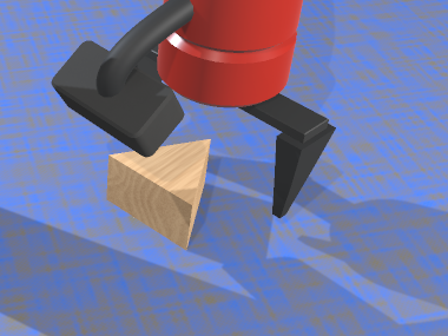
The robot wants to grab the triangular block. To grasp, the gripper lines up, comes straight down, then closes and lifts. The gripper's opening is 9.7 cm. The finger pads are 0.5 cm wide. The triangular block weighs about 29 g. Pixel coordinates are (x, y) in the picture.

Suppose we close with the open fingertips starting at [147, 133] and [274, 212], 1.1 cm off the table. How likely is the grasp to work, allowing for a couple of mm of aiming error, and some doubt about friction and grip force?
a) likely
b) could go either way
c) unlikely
b
